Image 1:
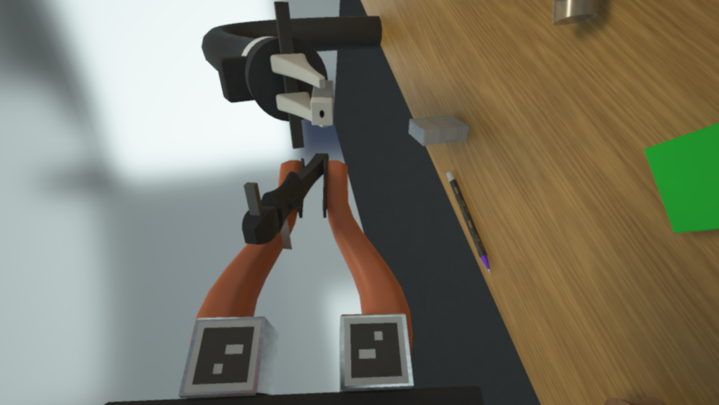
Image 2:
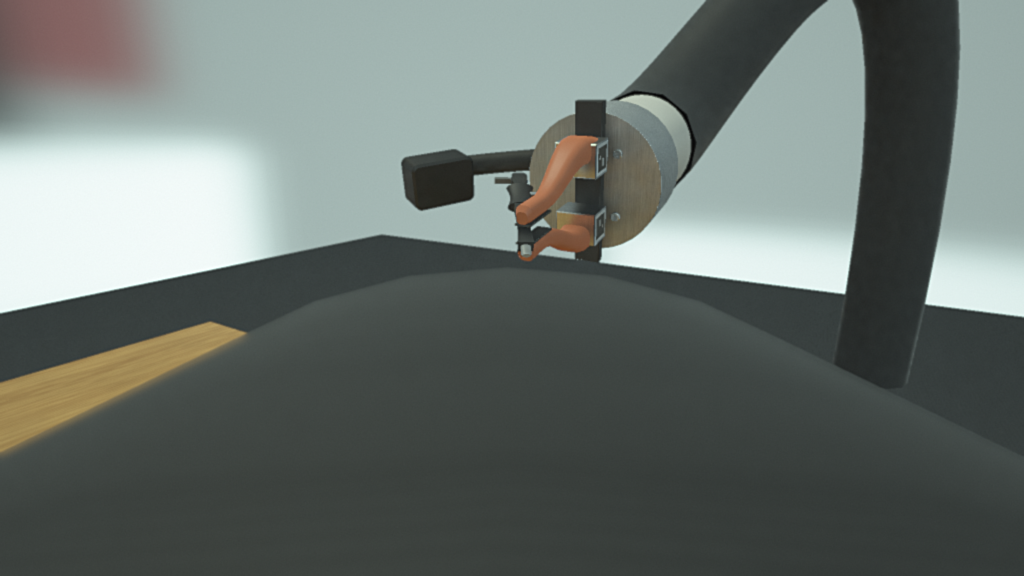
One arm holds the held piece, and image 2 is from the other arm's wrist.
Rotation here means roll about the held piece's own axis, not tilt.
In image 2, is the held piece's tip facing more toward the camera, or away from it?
toward
